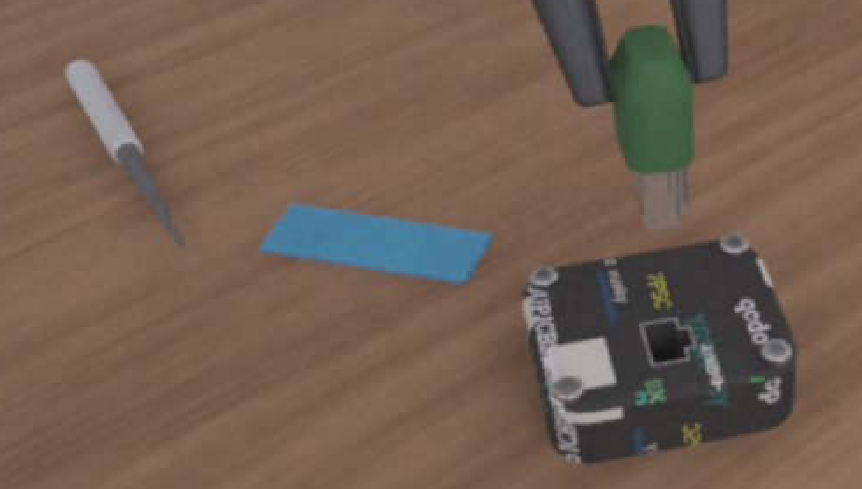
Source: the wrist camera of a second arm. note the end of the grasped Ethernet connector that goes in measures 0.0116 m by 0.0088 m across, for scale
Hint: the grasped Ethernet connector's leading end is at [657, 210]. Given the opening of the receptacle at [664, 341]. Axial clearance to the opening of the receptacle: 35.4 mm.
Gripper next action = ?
It's lined up and straight, so push it straight in.
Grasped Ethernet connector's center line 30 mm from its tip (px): [650, 74]
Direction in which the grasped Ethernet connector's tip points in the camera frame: [0.03, 0.67, 0.74]
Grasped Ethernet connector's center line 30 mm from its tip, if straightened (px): [649, 74]
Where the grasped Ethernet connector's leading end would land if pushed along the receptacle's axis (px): [664, 342]
